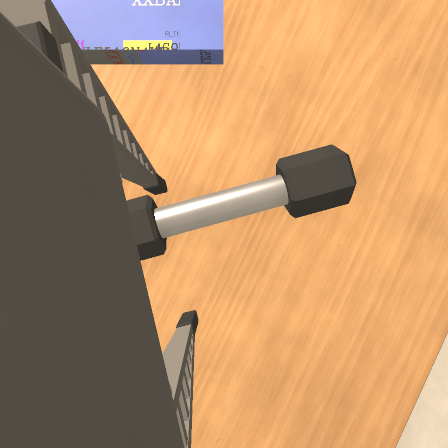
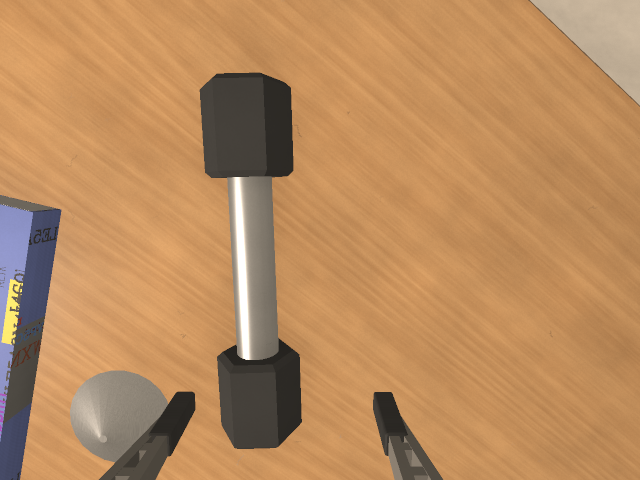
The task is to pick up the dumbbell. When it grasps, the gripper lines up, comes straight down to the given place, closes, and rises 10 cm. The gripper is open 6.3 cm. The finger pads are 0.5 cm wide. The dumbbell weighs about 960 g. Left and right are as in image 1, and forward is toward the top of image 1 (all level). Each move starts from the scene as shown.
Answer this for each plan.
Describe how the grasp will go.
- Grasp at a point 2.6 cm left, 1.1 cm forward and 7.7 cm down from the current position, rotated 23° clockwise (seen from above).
It slips out of the fingers as they lift.
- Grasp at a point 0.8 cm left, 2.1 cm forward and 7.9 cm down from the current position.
It slips out of the fingers as they lift.
